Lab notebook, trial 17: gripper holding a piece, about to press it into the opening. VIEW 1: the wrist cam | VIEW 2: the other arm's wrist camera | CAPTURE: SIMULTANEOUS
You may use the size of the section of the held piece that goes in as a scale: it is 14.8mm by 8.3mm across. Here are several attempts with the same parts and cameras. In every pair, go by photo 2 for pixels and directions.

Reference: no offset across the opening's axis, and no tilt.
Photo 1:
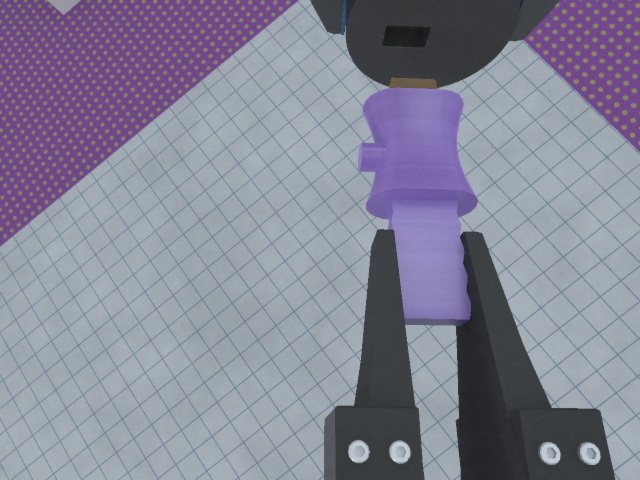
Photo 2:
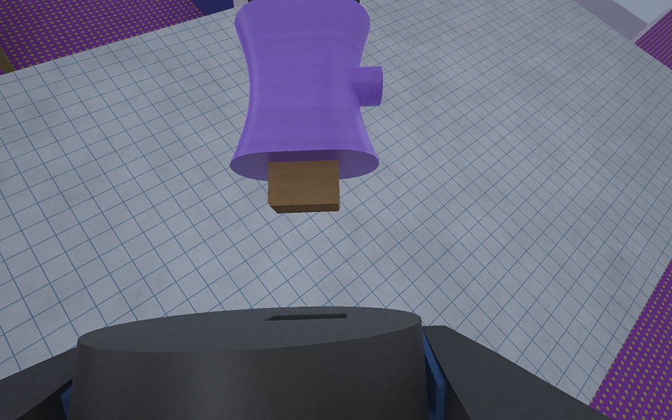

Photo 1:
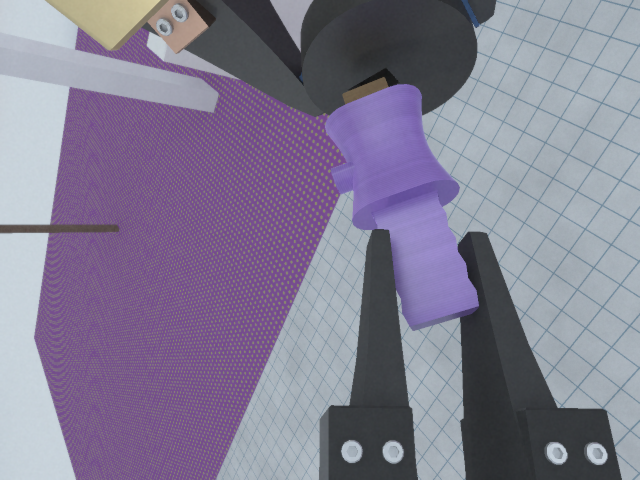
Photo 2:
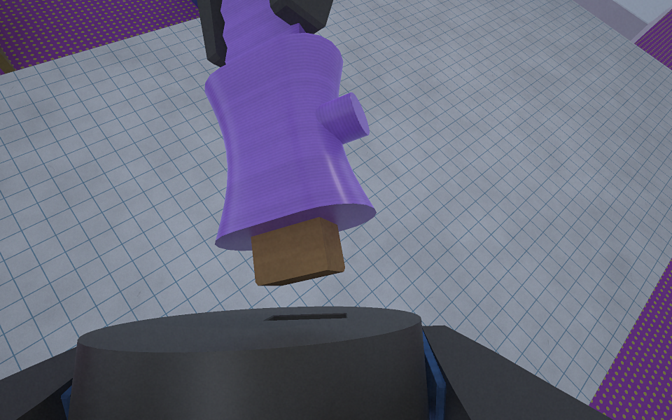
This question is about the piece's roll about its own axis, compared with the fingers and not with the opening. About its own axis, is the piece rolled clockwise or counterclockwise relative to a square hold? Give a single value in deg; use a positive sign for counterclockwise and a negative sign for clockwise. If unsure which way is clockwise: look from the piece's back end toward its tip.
20

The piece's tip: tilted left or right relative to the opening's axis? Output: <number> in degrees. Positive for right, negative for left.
7

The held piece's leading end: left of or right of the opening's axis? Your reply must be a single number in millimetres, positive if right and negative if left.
-1.0

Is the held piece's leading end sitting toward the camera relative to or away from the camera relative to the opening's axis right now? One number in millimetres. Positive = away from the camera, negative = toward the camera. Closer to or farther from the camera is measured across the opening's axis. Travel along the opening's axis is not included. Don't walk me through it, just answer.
-6.7
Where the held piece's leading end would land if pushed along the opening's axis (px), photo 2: (302, 320)

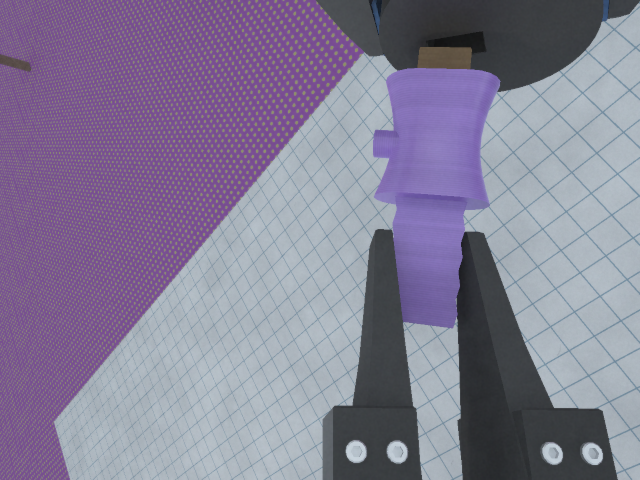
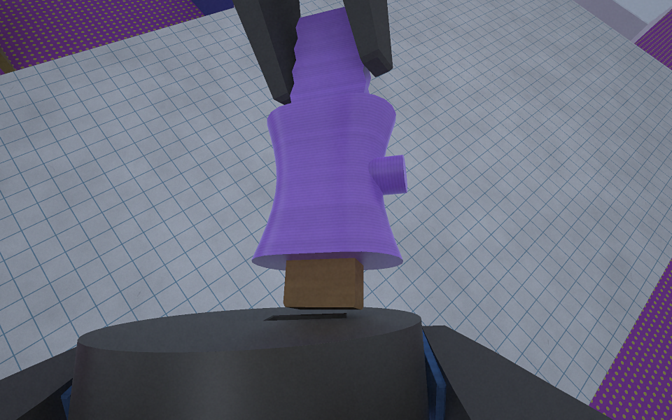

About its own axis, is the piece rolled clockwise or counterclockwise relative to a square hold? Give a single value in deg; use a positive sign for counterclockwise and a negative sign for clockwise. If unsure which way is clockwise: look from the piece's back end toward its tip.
13

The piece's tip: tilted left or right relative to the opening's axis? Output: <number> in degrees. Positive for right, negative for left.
-4

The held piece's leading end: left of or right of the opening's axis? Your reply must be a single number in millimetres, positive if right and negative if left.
3.5

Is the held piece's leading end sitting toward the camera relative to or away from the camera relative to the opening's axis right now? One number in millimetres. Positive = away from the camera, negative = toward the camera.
0.3
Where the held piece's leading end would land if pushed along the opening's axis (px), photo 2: (324, 315)

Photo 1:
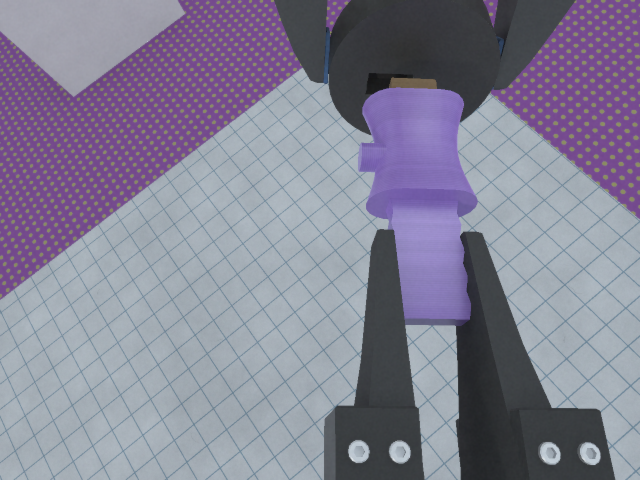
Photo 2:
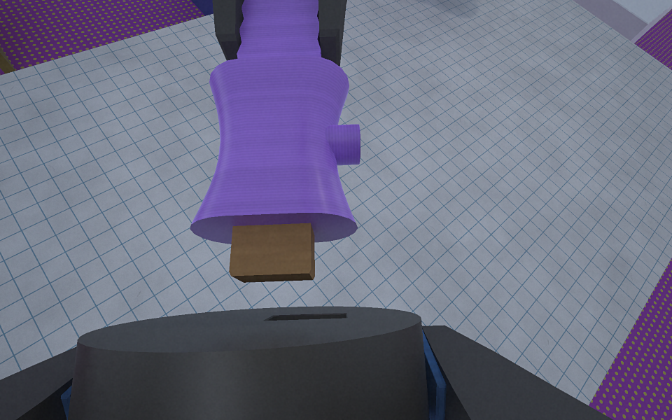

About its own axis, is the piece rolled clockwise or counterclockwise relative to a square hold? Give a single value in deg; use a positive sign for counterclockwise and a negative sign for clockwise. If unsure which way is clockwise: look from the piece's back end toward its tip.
0

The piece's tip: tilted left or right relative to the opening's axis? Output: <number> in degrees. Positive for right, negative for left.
-1

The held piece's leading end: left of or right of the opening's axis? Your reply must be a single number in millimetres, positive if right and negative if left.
-6.4

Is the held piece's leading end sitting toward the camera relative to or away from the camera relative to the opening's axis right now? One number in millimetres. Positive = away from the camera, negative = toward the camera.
-4.9
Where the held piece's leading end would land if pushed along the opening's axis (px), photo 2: (274, 321)
